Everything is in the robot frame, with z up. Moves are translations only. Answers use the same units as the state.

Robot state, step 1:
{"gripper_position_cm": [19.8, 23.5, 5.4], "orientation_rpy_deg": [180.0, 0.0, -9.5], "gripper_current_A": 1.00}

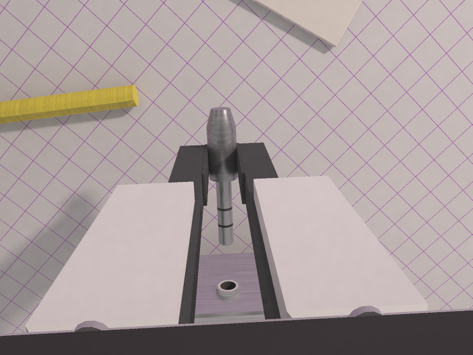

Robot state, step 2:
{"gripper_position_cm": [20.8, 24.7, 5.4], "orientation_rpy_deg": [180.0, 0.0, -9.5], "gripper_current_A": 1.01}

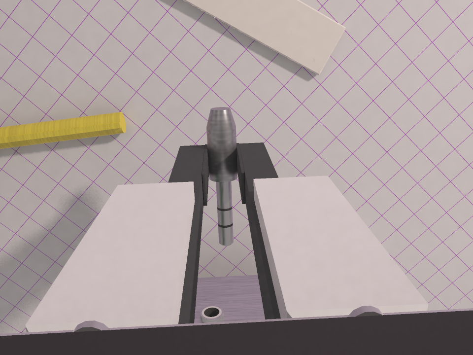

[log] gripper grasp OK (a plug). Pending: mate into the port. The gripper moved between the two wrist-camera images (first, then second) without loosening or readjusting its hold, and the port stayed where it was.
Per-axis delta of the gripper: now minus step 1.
[1.0, 1.2, 0.0]
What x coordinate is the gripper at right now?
20.8
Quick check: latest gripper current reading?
1.01 A
